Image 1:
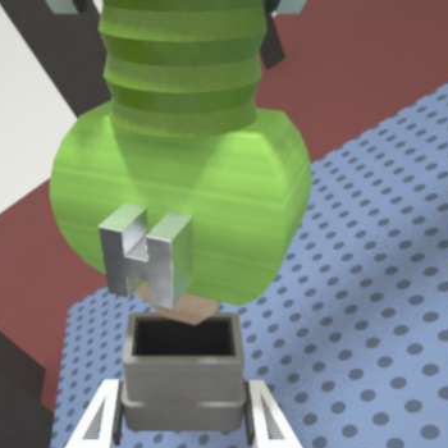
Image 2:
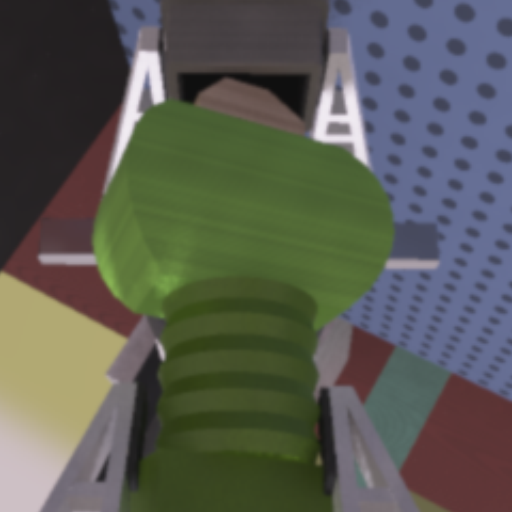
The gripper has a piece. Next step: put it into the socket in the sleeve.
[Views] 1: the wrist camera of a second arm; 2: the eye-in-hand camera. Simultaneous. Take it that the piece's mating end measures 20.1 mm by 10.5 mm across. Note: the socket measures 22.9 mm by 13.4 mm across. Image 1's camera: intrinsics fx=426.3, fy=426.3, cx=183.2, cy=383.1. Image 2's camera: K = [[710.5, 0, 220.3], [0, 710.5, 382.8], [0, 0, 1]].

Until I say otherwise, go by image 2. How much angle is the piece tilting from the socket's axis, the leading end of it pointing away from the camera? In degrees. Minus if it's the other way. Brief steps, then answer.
If it were straight, the piece would be seen about 50° from end-on
It's seen about 50° from end-on
Its tail end leans 50 - 50 = 0°
So: 0
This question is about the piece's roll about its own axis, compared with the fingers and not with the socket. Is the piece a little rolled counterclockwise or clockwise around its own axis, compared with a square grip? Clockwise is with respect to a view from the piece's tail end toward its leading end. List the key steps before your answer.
Across its leading end, its midline runs from (221, 85) to (263, 98)
Square in the fingers, that would run from (219, 92) to (265, 92)
So it's rolled about 22° clockwise
So: Clockwise
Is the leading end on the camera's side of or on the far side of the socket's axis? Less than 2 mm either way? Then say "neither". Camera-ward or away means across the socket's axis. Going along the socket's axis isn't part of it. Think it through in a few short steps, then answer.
Image 2: leading end at (242, 92), socket at (243, 101)
Image 1: leading end at (183, 315), socket at (183, 335)
Let g be the gap along the axis, d the offset away from image 2's camera, and s the offset to the right in image 2
s ≈ -0.1 mm
In image 2 it looks -1.5 mm out along the axis: 0.77 g + 0.64 d = -1.5
In image 1 it looks 4.9 mm out along the axis: 0.77 g - 0.64 d + 0.01 s = 4.9
Solving: g = 2.2 mm, d = -5.0 mm
So: Camera's side
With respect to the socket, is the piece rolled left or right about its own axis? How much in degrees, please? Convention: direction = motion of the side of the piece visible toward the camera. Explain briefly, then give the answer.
Across its leading end, its midline runs from (221, 85) to (263, 98)
Matched to the socket, that would run from (219, 92) to (265, 92)
So it's rolled about 22° right
So: Right, 22 degrees
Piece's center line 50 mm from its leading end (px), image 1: (182, 68)
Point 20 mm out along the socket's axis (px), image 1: (183, 261)
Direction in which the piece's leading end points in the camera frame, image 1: [0.00, 0.69, 0.72]
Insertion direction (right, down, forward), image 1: [0.00, 0.69, 0.72]
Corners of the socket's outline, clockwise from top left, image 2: (181, 75), (306, 76), (299, 124), (185, 123)
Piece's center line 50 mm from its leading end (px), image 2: (239, 346)
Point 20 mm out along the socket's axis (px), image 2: (241, 191)
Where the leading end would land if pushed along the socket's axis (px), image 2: (242, 82)
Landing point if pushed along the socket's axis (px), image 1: (183, 322)
